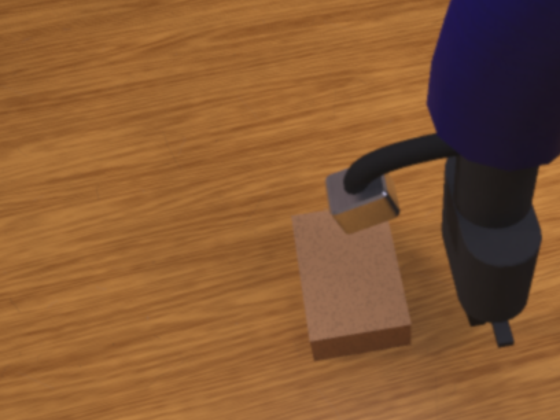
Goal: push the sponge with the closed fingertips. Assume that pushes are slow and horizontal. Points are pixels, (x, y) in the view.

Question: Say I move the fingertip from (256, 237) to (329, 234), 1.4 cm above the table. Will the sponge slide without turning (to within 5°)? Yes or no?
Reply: No
